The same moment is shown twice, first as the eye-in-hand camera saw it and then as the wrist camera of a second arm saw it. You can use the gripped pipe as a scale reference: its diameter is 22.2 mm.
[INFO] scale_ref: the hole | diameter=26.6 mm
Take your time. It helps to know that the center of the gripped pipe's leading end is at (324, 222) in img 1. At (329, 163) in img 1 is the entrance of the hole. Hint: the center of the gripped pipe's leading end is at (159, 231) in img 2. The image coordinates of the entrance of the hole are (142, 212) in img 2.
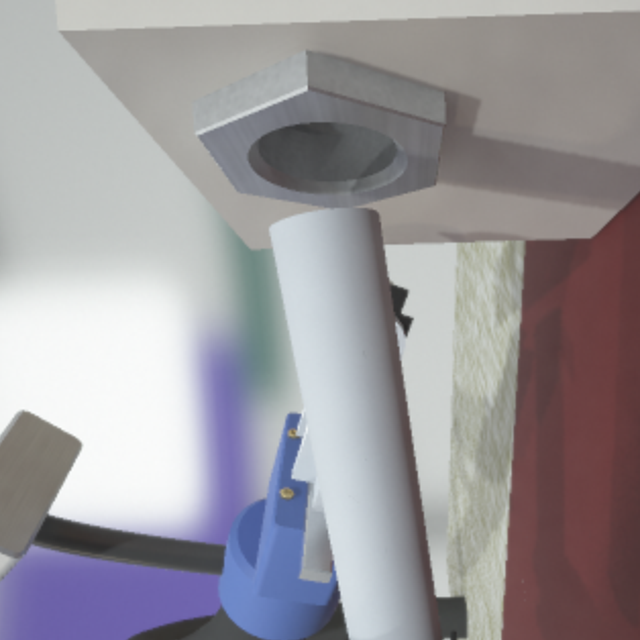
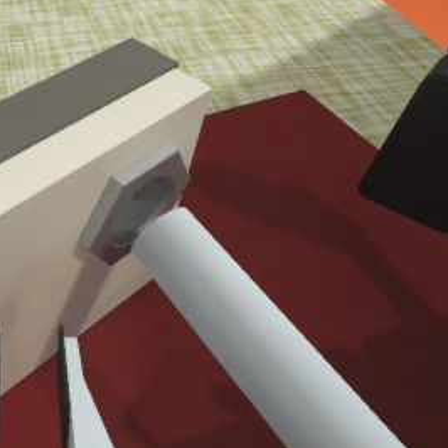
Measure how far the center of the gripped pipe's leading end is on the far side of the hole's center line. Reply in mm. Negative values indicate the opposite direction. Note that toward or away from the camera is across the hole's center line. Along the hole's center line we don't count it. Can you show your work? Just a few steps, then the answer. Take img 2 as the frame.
Img 2: tip at (159, 231), hole at (142, 212)
Img 1: tip at (324, 222), hole at (329, 163)
Let g be the gap along the axis, d the offset away from img 2's camera, and s the offset downward in img 2
s ≈ 1.4 mm
In img 2 it looks 8.0 mm out along the axis: 0.93 g + 0.38 d = 8.0
In img 1 it looks -1.4 mm across the axis (right is positive): 0.75 d + 0.67 s = -1.4
Solving: g = 9.9 mm, d = -3.1 mm
Answer: -3.1
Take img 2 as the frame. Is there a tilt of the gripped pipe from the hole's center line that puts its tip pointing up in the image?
yes
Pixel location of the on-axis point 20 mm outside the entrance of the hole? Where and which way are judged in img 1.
(333, 270)
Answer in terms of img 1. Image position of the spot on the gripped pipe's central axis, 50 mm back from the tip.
(365, 463)
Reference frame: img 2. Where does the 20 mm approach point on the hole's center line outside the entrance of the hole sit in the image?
(189, 249)
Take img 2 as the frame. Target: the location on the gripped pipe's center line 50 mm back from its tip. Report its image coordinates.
(274, 366)
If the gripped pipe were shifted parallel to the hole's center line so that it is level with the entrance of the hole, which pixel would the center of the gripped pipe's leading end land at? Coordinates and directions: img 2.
(137, 213)
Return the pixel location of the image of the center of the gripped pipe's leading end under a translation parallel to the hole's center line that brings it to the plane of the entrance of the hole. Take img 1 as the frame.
(322, 170)
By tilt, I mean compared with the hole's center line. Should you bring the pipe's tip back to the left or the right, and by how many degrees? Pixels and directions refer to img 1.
The right, 8°
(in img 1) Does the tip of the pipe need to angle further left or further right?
Further right
